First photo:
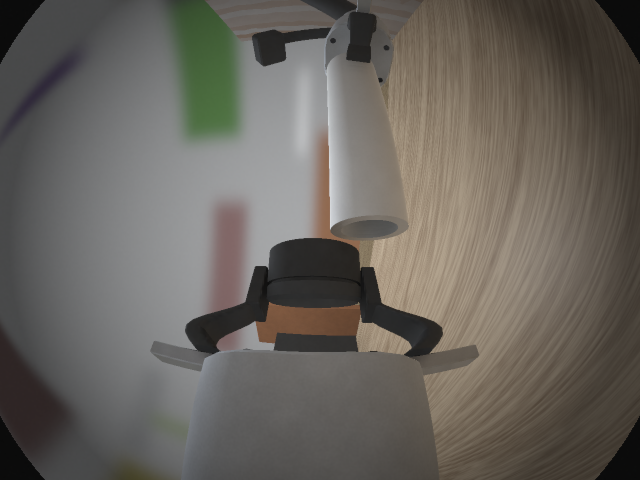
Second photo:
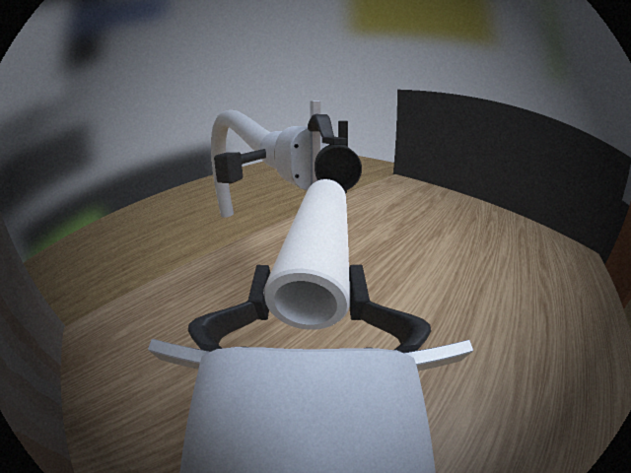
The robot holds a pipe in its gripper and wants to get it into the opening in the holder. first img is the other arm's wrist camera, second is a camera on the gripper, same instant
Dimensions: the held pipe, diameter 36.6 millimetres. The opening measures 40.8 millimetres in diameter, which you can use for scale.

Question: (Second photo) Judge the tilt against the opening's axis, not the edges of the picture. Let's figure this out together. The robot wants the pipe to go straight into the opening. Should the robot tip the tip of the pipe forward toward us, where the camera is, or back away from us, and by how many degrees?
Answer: Forward toward us, 2 degrees.
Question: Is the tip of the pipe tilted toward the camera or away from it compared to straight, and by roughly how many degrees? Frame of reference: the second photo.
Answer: Away from the camera, 2°
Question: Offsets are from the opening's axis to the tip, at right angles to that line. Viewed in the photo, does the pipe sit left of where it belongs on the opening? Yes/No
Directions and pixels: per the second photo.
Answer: Yes
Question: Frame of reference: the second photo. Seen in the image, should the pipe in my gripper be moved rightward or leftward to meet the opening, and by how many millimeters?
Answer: Rightward, 18 mm
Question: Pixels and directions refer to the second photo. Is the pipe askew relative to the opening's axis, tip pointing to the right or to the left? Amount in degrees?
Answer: Right, 6 deg
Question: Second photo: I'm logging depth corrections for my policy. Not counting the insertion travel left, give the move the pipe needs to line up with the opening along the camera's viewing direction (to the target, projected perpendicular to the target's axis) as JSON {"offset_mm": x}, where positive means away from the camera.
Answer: {"offset_mm": -21}
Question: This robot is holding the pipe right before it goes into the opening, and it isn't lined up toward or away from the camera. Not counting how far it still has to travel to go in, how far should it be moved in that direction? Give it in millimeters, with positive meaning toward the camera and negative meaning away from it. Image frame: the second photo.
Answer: +21 mm
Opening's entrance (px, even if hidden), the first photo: (314, 254)
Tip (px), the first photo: (369, 230)
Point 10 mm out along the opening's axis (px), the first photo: (314, 236)
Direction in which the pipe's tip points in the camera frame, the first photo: [0.00, 0.96, -0.27]
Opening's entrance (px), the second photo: (338, 169)
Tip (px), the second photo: (325, 198)
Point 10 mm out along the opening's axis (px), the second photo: (339, 172)
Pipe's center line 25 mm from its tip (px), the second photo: (323, 209)
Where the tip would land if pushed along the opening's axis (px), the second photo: (325, 195)
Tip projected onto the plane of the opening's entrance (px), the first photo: (371, 246)
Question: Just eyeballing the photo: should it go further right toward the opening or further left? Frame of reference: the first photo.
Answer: It should go further left.
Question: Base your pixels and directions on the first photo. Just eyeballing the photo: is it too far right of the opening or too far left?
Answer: It's too far right.
